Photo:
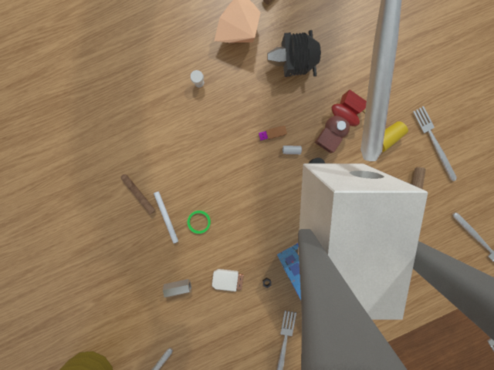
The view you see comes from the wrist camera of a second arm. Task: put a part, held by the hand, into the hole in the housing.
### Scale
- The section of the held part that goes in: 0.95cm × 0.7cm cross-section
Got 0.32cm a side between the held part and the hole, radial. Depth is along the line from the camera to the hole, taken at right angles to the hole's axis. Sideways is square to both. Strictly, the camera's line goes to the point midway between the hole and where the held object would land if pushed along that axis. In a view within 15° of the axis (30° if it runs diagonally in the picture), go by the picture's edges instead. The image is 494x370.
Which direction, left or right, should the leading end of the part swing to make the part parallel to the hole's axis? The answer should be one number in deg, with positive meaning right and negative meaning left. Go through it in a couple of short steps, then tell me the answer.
Leading end at (369, 159)
50 mm back along its center line: (387, 26)
If it were straight, that would be at (387, 26)
The difference has a component of 0.2 px right
At about 3.09 px/mm, that's 0.2 / 3.09 = 0.1 mm
Its tail end leans asin(0.1 / 50) = 0° that way
Answer: 0
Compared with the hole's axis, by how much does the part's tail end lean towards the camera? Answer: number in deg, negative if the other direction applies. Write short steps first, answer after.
If it were straight, the part would be seen about 81° from end-on
It's seen about 81° from end-on
Its tail end leans 81 - 81 = 0°
Answer: 0
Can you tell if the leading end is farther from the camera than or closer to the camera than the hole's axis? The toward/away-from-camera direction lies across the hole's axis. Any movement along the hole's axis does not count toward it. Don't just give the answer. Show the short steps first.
Leading end at (369, 159), hole at (366, 174)
Gap along the axis ≈ 7.8 mm
Pushed straight in, it lands at (367, 177)
Its miss has a component of 3.2 px closer to the camera
Scale that way ≈ 0.49 px/mm
Offset = 3.2 / 0.49 = 6.5 mm
Answer: Closer
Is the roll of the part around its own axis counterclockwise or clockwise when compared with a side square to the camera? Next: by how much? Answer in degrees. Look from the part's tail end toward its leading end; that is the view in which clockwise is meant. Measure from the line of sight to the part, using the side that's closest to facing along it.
26 degrees counterclockwise
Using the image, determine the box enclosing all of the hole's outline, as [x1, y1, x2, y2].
[349, 170, 384, 178]
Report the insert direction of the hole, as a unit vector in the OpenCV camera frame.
[0.00, 0.96, 0.27]
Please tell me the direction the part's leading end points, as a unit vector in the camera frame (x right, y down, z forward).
[0.00, 0.96, 0.27]
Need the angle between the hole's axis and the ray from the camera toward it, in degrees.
78
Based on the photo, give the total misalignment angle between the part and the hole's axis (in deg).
0
